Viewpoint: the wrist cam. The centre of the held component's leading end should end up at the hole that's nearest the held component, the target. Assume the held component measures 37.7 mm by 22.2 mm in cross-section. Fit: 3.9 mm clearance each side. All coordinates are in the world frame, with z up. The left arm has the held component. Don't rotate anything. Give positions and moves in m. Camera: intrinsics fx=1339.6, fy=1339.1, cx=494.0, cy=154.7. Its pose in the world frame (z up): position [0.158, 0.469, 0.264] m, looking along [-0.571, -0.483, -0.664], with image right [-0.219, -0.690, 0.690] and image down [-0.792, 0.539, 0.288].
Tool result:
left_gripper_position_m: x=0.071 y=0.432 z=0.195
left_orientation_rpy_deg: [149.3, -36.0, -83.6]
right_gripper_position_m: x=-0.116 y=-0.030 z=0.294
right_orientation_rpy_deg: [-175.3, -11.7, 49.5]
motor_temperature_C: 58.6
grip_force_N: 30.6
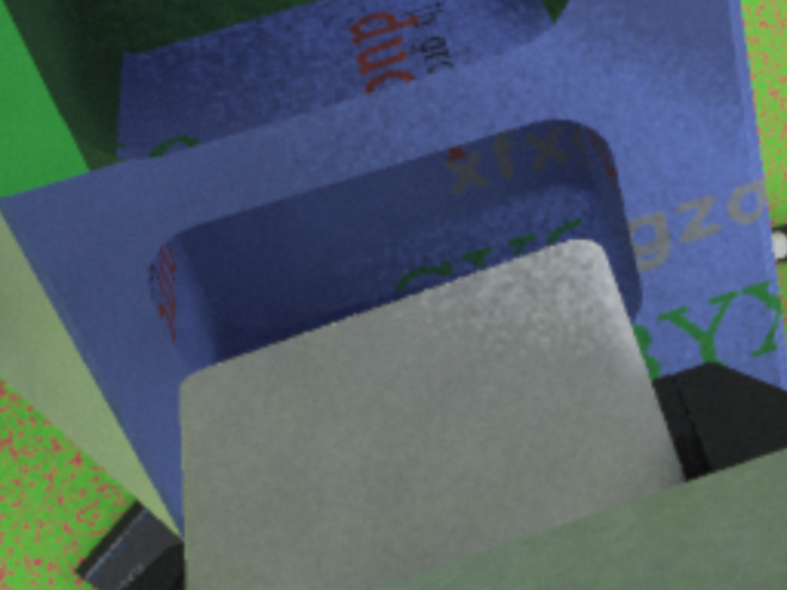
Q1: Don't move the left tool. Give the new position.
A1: x=0.071 y=0.432 z=0.195
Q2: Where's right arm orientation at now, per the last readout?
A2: [-175.3, -11.7, 49.5]
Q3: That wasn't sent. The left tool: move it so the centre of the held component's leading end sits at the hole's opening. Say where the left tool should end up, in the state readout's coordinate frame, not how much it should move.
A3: x=0.069 y=0.424 z=0.183
